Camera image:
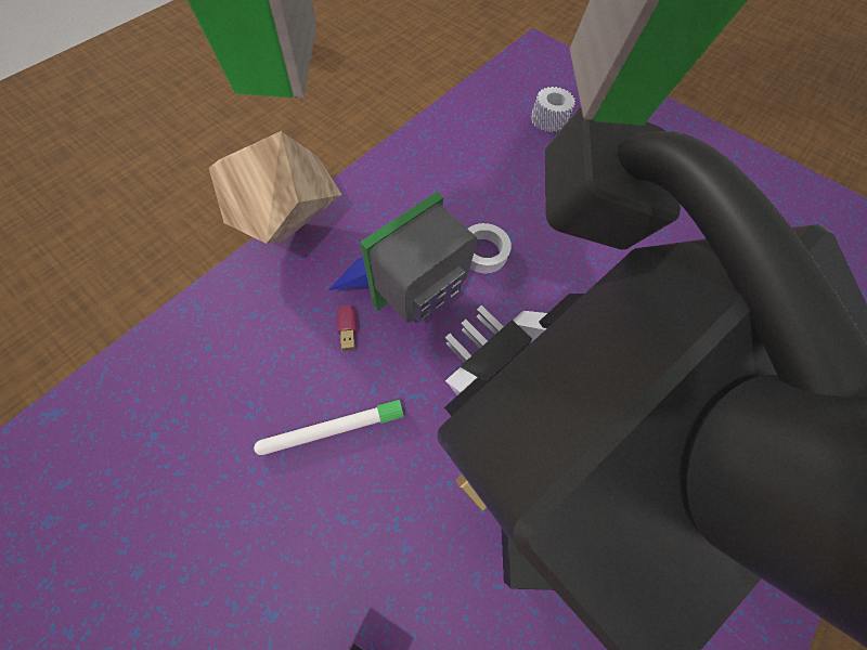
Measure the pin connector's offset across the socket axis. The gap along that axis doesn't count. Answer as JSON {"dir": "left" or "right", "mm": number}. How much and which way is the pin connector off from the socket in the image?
{"dir": "left", "mm": 2.0}
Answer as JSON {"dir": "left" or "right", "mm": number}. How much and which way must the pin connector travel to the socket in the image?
{"dir": "right", "mm": 2.0}
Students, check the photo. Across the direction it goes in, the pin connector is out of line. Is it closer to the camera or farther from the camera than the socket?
Farther
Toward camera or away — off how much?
3.4 mm away from the camera.
